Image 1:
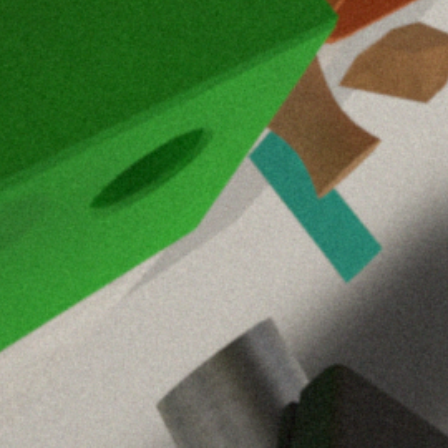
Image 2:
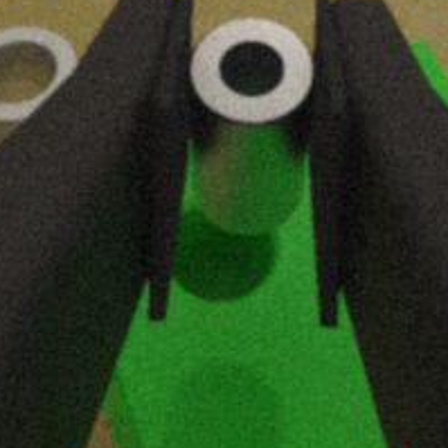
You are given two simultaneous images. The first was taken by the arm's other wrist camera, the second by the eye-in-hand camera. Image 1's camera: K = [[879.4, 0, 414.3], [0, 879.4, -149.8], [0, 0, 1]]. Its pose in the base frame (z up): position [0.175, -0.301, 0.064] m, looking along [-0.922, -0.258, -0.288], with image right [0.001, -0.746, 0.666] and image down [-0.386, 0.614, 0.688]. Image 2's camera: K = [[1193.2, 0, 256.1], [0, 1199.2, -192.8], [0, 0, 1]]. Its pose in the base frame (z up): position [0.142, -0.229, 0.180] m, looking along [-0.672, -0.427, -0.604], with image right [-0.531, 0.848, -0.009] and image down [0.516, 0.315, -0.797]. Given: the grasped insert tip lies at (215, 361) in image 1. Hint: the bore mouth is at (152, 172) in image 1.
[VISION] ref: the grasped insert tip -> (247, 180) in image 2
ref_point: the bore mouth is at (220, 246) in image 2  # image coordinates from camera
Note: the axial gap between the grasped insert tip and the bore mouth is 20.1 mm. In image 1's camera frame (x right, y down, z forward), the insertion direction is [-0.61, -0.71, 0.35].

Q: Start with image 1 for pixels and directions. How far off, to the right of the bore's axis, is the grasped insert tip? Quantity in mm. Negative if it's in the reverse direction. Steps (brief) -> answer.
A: Tip at (215, 361), bore at (152, 172)
Gap along the axis ≈ 20.1 mm
Pushed straight in, it lands at (119, 196)
Its miss has a component of 40.3 px to the left
Scale that way ≈ 9.85 px/mm
Offset = 40.3 / 9.85 = 4.1 mm
So: -4.1
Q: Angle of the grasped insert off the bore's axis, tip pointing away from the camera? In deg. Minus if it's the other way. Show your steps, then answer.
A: If it were straight, the grasped insert would be seen about 86° from end-on
It's seen about 85° from end-on
Its rear end leans 86 - 85 = 1° nearer to the camera, so its tip points further from the camera
So: 1
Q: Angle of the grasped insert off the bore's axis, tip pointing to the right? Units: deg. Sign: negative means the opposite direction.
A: 2
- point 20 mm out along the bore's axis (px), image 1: (249, 332)
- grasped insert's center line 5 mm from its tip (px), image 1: (241, 406)
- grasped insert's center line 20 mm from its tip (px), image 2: (251, 85)
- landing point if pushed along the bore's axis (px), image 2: (245, 265)
